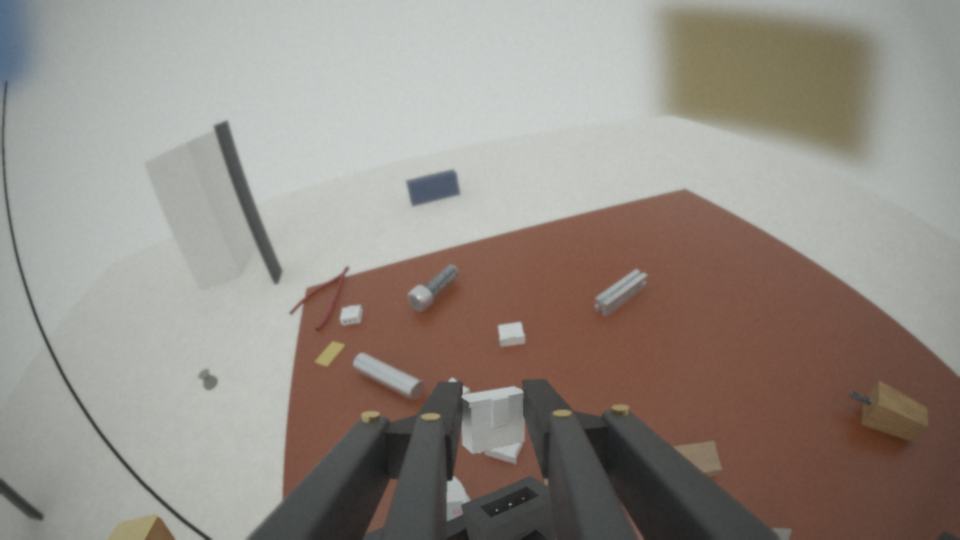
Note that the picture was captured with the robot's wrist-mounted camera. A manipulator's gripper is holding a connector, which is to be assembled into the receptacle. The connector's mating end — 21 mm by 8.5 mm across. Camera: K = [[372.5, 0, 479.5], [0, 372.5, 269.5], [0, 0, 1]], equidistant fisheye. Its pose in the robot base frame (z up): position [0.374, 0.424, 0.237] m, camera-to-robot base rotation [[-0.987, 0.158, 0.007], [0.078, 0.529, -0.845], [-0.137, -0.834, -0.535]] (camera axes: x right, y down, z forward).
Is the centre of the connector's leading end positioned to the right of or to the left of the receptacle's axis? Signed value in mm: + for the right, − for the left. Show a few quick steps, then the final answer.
Leading end at (493, 444), receptacle at (509, 501)
Gap along the axis ≈ 27.2 mm
Pushed straight in, it lands at (503, 501)
Its miss has a component of 5.8 px to the left
Scale that way ≈ 2.57 px/mm
Offset = 5.8 / 2.57 = 2.3 mm
Answer: -2.3
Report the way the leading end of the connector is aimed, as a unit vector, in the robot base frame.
[0.14, 0.57, -0.81]
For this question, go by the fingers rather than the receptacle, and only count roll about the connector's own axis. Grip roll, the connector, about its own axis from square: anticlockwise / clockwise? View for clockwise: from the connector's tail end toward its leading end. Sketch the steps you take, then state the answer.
Across its leading end, its midline runs from (467, 449) to (518, 438)
Square in the fingers, that would run from (464, 444) to (522, 443)
So it's rolled about 27° anticlockwise
Answer: anticlockwise
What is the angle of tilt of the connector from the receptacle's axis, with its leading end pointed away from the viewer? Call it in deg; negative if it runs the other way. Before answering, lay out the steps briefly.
If it were straight, the connector would be seen about 62° from end-on
It's seen about 66° from end-on
Its tail end leans 66 - 62 = 4° away from the viewer, so its leading end points toward the viewer
Answer: -4
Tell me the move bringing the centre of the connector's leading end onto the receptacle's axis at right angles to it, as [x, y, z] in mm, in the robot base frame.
[-2.3, 0.5, 0.3]
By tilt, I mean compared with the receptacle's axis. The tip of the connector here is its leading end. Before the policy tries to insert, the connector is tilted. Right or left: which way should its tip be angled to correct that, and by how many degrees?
Right, 8 degrees
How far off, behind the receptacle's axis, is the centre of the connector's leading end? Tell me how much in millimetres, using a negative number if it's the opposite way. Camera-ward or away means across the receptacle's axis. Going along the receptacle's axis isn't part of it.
+0.7
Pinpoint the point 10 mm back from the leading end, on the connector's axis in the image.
(493, 419)
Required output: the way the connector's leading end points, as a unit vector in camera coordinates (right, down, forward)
[0.02, 1.00, -0.04]
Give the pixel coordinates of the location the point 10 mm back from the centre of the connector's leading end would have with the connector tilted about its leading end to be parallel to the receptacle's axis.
(489, 420)
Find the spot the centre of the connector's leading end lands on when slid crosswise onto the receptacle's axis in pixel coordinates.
(500, 443)
